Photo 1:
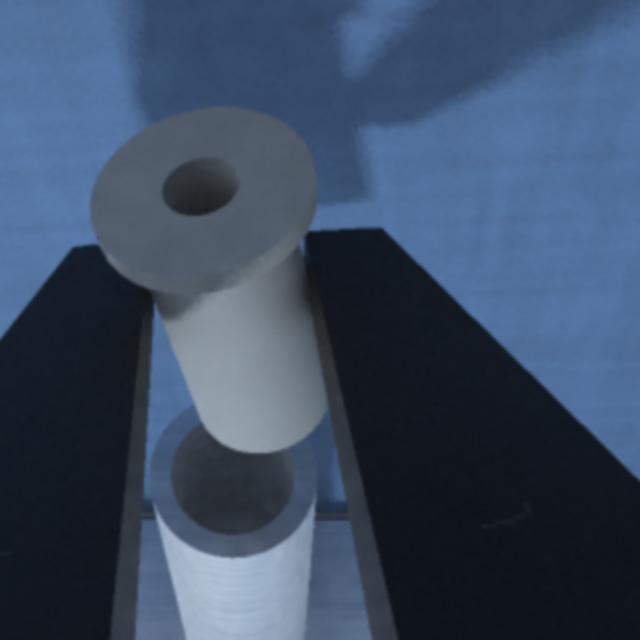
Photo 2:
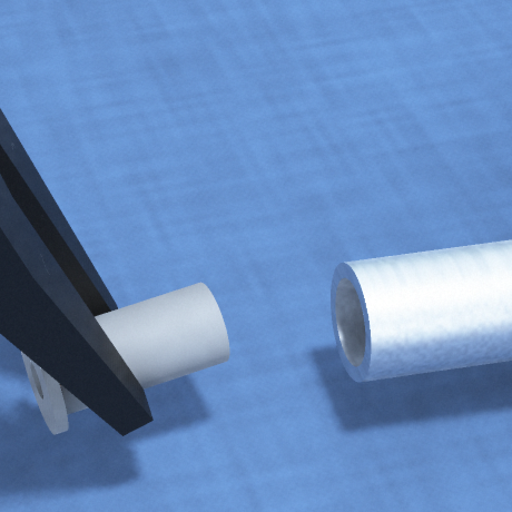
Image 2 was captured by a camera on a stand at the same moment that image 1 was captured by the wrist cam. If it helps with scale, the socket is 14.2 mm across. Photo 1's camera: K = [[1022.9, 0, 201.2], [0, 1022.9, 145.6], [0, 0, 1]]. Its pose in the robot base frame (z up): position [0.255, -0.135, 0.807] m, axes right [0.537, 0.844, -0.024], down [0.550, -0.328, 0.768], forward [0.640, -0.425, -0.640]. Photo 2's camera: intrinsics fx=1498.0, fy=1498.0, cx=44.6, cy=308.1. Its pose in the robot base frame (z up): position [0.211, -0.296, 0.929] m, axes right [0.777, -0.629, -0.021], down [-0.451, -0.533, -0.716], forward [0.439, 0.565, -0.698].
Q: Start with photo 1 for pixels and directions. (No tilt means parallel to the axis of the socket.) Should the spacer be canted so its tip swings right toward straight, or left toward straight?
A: Left

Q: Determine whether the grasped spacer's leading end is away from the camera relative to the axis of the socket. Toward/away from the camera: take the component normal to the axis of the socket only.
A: no

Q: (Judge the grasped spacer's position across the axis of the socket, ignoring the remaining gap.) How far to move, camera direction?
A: 1 mm away from the camera.

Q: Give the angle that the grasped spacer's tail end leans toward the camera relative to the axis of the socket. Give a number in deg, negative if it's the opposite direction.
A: -6
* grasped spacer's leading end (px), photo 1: (262, 390)
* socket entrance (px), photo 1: (232, 472)
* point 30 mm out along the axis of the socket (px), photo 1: (222, 342)
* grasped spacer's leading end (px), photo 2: (213, 322)
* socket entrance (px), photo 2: (350, 322)
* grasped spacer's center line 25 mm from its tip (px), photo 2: (64, 371)
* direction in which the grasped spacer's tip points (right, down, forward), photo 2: [0.94, -0.30, 0.15]
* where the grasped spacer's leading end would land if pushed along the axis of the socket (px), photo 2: (343, 304)
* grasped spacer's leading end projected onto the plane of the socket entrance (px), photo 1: (264, 477)

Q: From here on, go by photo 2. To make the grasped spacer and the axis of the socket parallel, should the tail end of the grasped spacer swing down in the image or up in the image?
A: up
